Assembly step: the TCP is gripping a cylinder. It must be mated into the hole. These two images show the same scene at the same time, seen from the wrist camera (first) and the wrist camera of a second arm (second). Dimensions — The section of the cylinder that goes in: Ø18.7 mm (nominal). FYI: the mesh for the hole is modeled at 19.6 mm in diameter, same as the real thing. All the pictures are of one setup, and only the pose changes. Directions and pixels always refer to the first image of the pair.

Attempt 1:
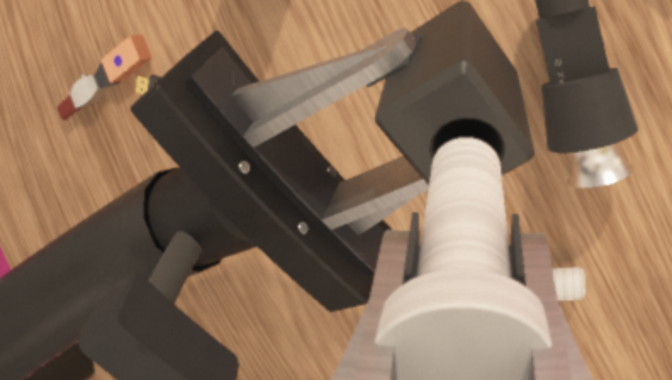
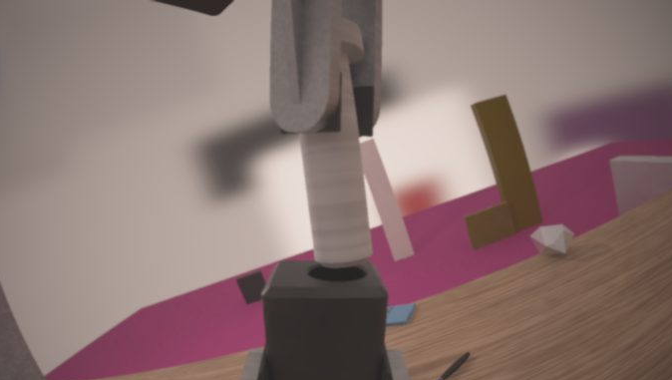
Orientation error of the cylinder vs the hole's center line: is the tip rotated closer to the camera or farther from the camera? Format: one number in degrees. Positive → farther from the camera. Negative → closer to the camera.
8
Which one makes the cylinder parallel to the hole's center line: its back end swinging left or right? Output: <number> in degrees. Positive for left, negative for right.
-1
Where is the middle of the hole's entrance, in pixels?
[467, 150]
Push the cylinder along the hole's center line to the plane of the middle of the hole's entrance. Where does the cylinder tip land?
[466, 158]

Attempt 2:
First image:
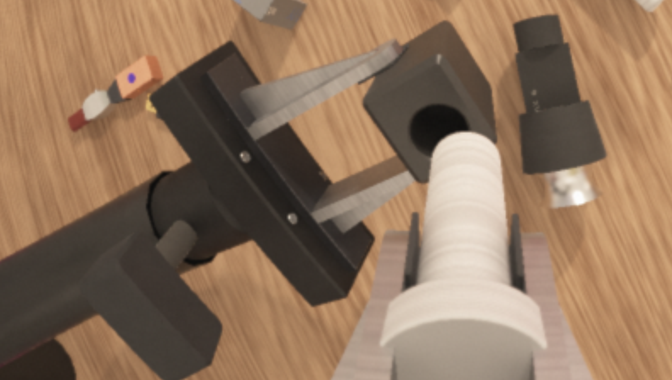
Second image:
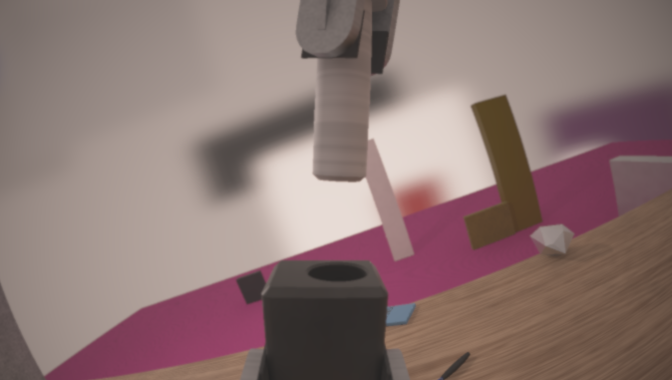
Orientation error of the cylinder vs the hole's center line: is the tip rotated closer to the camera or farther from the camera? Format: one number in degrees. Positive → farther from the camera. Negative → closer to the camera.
-3
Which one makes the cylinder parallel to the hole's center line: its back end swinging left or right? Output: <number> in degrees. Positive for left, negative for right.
0
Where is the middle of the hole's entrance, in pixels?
[439, 133]
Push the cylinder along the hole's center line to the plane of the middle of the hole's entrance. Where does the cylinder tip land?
[466, 120]

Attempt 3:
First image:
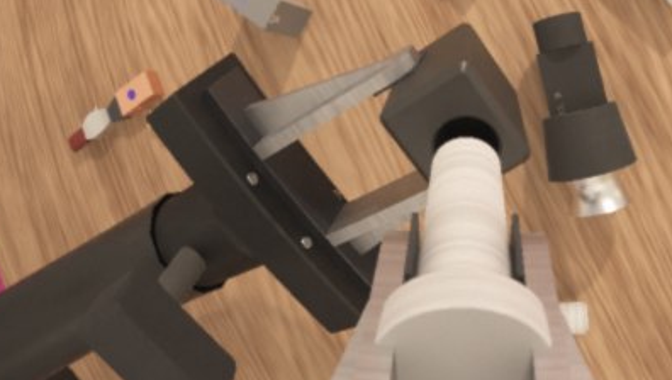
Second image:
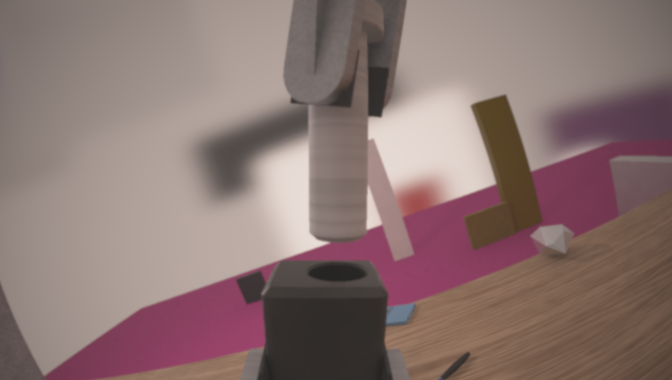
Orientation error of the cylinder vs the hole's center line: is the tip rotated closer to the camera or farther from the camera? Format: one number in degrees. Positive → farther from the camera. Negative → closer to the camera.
0
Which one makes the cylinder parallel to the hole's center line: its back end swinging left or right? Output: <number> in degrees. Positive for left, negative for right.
0
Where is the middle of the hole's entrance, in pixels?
[466, 148]
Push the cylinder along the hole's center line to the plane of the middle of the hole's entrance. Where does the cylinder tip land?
[466, 148]
